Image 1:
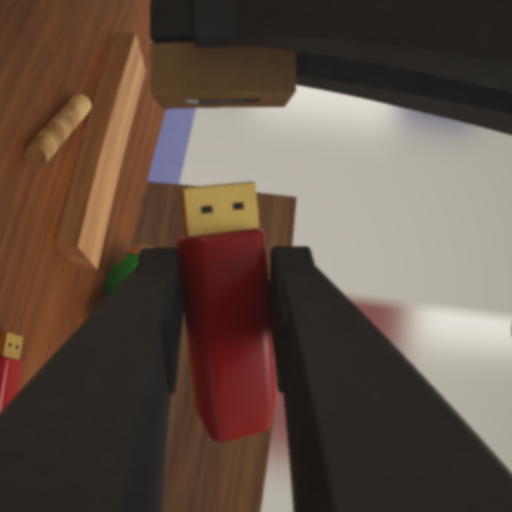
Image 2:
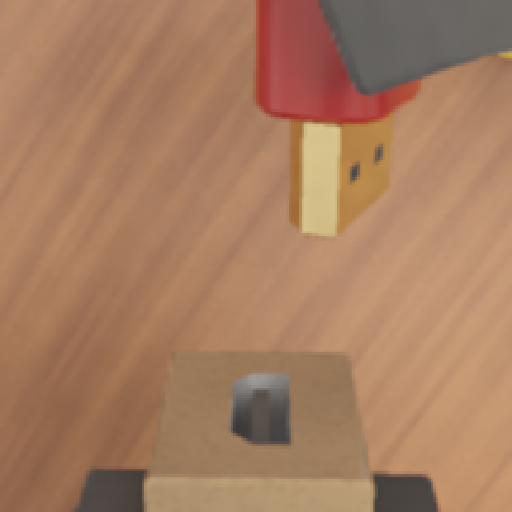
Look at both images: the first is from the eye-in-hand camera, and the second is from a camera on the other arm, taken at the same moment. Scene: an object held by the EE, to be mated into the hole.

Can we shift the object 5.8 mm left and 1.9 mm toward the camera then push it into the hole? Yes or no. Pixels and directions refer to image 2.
No. Tilt the object's tail end 5 degrees away from the camera, pivoting on its tip. Twist it 22 degrees counterclockwise, as seen from its tail end. Then make that move, and push it straight in.
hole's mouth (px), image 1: [223, 101]
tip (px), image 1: [215, 184]
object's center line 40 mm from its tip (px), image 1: [234, 388]
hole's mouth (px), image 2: [260, 406]
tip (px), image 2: [337, 210]
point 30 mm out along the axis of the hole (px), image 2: [265, 45]
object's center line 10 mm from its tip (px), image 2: [341, 88]
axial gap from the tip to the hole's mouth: 16.7 mm
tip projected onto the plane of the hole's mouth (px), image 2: [329, 399]
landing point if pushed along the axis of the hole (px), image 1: [214, 96]
